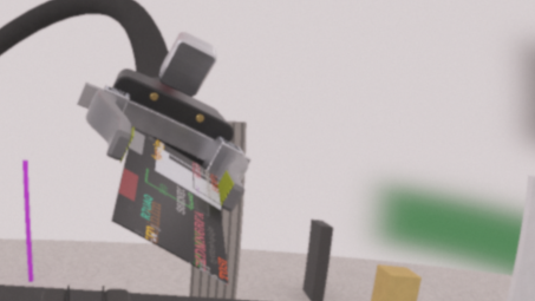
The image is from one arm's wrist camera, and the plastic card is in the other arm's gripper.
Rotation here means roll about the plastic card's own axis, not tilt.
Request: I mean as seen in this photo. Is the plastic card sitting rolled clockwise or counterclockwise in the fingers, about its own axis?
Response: Clockwise

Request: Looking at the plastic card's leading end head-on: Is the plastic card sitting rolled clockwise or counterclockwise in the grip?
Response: Clockwise

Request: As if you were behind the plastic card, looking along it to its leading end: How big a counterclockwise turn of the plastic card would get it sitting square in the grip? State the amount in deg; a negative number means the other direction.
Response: -7

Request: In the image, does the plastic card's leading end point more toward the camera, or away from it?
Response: Toward

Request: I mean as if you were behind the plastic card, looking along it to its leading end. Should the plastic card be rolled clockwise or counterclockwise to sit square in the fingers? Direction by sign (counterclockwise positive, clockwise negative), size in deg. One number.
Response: -7
